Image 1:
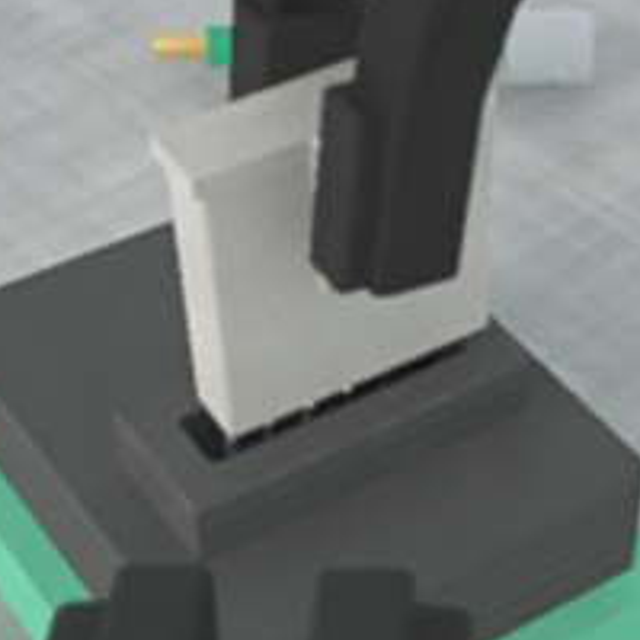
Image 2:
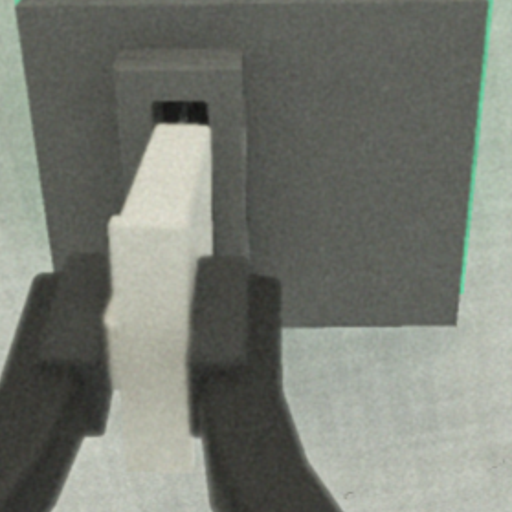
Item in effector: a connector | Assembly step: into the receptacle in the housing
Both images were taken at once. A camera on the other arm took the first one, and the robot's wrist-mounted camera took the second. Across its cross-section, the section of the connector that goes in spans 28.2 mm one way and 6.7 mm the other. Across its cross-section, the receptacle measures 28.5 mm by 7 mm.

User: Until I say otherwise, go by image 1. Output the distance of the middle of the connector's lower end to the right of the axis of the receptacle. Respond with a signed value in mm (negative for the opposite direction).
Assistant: 2
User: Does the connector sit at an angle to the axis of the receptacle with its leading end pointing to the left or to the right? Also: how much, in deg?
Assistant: 0°
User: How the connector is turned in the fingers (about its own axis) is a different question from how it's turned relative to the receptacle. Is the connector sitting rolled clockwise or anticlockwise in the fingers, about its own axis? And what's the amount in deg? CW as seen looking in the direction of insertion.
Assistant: 0°
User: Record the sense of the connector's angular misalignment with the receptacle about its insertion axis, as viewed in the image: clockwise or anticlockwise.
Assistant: clockwise
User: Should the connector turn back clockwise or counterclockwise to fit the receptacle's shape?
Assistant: counterclockwise
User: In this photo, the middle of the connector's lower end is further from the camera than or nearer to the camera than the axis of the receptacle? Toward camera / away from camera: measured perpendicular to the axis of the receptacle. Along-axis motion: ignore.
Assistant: further
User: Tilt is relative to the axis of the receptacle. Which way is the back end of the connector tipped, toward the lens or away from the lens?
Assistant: Toward the lens
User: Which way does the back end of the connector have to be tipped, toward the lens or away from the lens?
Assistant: Away from the lens
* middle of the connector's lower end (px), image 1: [346, 360]
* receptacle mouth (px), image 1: [325, 384]
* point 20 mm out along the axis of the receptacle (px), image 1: [317, 213]
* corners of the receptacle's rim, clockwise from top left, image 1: [174, 420], [429, 310], [470, 349], [212, 465]
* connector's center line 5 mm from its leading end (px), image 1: [344, 321]
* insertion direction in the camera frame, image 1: [-0.03, 0.66, 0.75]
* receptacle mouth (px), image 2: [185, 205]
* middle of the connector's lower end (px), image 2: [185, 228]
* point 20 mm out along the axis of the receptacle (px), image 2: [172, 285]
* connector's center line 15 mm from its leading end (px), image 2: [171, 285]
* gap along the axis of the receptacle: 2 mm
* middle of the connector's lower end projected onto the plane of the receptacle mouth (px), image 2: [186, 221]
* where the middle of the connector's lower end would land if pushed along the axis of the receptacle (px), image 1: [346, 375]
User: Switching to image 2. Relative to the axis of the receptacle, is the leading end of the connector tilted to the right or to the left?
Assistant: right
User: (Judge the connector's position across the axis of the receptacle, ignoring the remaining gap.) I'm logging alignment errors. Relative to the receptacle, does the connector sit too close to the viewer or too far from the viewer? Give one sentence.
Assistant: It sits too far from the viewer.
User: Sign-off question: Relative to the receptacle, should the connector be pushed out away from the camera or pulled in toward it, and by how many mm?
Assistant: In toward the camera, 2 mm
